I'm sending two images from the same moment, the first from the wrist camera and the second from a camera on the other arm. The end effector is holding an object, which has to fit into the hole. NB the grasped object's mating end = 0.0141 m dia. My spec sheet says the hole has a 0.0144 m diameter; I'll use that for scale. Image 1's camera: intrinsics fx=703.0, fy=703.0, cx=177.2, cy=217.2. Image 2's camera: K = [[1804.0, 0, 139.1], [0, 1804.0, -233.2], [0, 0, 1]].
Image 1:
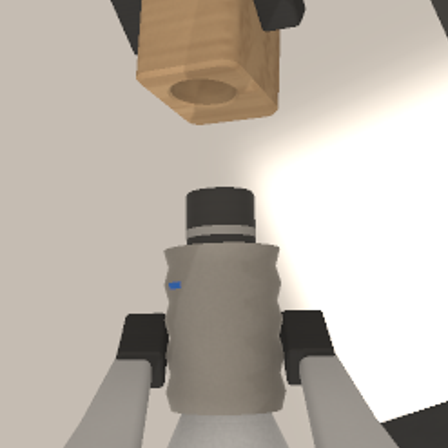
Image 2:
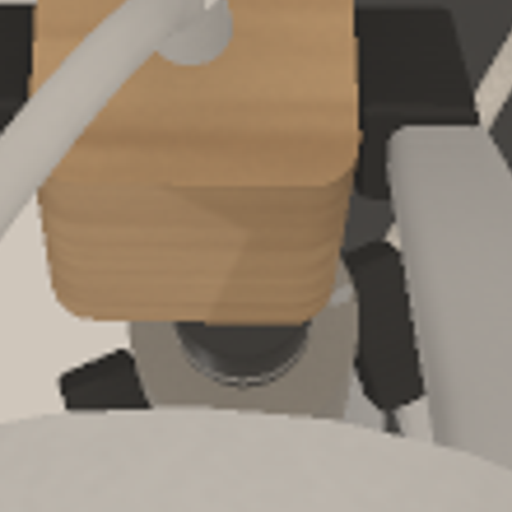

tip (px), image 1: (219, 193)
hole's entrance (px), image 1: (203, 94)
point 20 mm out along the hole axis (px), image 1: (198, 182)
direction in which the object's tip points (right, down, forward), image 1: [-0.02, -0.98, 0.17]
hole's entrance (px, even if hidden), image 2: (189, 184)
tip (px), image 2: (241, 284)
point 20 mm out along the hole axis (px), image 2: (188, 269)
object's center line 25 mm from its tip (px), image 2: (244, 348)
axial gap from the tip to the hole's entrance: 22.9 mm
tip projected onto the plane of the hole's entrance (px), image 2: (247, 188)
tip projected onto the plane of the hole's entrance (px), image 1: (224, 90)

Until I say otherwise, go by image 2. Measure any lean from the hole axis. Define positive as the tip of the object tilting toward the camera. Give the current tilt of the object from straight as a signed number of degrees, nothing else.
5.2

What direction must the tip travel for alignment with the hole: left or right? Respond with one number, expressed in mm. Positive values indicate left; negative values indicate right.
5.0

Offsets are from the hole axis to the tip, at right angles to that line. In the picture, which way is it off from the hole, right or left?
right

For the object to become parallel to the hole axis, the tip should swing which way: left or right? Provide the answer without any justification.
right

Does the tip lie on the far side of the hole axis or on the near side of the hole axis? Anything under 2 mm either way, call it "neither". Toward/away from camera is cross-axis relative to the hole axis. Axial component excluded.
neither

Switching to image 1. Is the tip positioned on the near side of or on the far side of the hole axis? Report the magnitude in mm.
near side, 2.4 mm

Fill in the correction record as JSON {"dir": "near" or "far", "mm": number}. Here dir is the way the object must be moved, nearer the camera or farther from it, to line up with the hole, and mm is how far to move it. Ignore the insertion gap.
{"dir": "far", "mm": 2.4}

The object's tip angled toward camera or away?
toward
